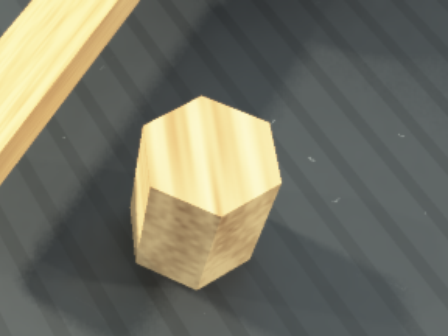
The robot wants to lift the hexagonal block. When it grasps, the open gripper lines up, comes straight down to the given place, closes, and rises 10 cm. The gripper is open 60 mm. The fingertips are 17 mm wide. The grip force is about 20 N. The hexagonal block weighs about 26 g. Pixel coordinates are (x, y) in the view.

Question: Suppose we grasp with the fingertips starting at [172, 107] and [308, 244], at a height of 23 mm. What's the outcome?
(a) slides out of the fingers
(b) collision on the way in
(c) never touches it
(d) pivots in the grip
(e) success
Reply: e
